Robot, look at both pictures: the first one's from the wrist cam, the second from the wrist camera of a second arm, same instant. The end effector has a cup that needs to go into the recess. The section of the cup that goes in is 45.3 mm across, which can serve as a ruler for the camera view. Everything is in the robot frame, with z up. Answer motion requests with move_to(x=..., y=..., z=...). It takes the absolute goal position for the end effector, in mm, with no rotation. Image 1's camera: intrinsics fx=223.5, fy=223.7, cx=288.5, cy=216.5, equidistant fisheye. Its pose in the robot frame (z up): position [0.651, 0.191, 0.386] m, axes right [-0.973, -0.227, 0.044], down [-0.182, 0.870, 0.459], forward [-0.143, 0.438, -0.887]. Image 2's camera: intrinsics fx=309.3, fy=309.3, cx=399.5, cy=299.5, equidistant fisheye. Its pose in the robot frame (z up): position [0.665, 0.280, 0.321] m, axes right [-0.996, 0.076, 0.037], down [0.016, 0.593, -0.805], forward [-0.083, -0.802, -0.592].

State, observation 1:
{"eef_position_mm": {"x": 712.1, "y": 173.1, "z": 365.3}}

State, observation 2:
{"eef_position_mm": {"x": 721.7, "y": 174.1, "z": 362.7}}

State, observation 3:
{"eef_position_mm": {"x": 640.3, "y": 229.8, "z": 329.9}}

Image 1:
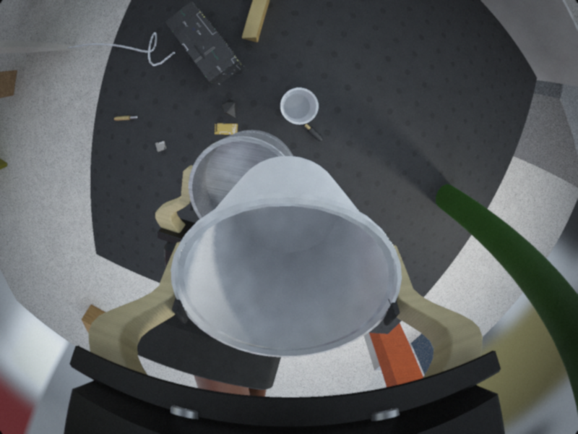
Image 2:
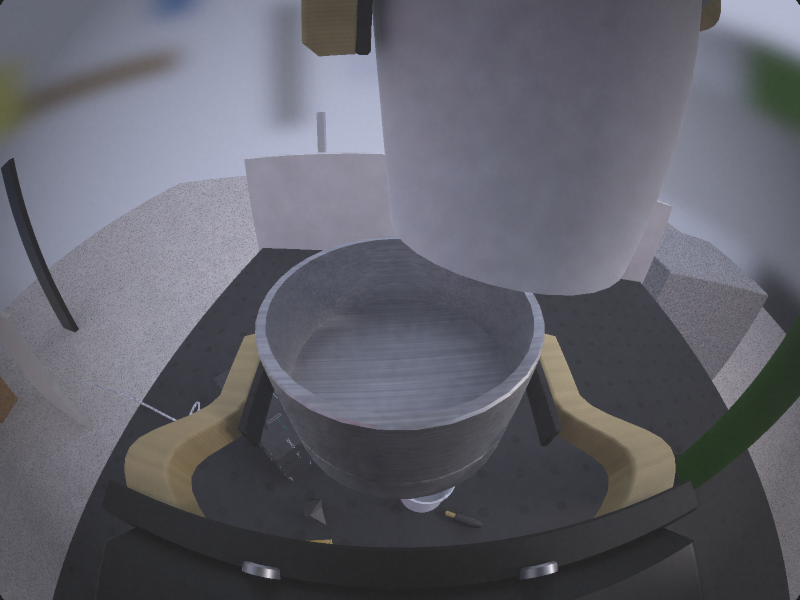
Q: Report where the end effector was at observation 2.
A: {"x": 721.7, "y": 174.1, "z": 362.7}
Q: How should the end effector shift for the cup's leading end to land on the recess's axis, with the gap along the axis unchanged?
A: move_to(x=661.8, y=233.3, z=329.0)
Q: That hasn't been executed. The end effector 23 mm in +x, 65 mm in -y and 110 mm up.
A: move_to(x=663.3, y=164.8, z=439.9)
